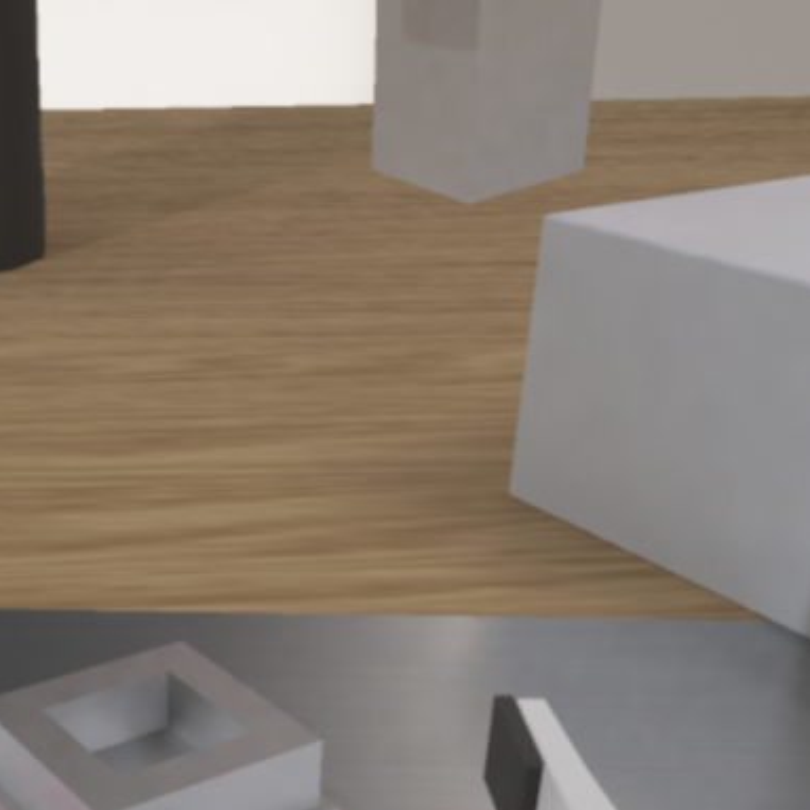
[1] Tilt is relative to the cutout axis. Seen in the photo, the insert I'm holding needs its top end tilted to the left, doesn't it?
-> No
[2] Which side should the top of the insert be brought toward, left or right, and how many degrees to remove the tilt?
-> Right, 3°
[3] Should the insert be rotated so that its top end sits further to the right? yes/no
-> yes
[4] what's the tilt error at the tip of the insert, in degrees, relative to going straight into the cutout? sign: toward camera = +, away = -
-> -7°
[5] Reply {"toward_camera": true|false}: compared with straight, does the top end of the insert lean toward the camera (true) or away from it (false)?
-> {"toward_camera": true}
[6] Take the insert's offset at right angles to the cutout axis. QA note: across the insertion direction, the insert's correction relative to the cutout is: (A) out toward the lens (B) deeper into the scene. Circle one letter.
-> A
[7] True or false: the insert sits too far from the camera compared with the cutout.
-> True
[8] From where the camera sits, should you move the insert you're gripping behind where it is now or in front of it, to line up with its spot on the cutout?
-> In front
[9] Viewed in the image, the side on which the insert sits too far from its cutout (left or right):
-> Right
